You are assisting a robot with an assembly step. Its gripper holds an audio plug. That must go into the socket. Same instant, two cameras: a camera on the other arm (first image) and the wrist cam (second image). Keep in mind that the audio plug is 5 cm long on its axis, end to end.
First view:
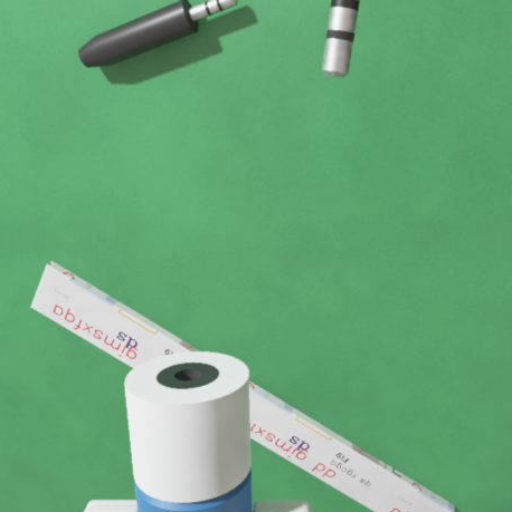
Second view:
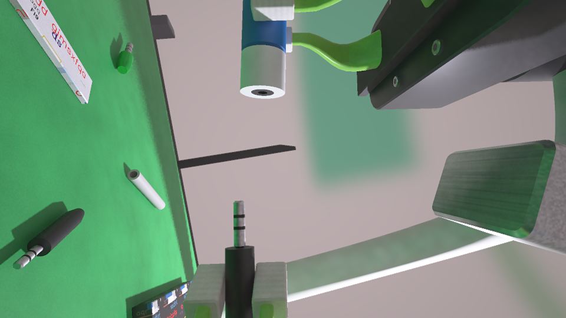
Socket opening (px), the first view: [188, 375]
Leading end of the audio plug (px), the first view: [334, 76]
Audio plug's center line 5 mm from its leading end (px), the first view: [340, 33]
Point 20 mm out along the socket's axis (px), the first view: [179, 237]
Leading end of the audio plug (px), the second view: [238, 200]
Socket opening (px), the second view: [262, 92]
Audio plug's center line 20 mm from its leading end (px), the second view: [240, 268]
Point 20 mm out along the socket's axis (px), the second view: [261, 143]
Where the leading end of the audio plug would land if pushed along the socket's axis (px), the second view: [242, 73]
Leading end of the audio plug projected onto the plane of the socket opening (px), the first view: [327, 362]
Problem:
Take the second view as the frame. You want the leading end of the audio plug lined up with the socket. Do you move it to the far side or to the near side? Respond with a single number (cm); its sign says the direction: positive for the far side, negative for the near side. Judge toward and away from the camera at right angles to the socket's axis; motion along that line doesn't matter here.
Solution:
+2.0
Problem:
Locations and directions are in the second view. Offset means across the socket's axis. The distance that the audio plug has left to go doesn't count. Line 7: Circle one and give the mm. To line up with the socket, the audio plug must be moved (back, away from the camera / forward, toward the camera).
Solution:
Back, away from the camera, 20 mm
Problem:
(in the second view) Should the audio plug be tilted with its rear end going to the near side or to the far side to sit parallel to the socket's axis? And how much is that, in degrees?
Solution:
8° to the far side
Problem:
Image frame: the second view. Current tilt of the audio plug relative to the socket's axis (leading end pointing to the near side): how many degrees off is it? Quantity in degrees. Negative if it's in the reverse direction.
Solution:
-8
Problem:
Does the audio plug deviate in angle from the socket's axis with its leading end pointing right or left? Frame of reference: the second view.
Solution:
Left
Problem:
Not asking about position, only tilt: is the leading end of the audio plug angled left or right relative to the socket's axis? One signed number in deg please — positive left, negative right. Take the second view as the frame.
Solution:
+3
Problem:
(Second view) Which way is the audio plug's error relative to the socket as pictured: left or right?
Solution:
Left
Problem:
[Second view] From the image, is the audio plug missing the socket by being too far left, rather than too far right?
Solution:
Yes
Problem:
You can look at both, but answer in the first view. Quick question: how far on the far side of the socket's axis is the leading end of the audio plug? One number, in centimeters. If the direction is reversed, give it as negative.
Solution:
+0.3
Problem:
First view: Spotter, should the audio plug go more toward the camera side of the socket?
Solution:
Yes
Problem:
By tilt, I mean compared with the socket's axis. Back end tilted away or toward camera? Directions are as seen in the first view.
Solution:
toward
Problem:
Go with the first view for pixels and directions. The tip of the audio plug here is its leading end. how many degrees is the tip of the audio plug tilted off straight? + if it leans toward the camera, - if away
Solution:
-4°
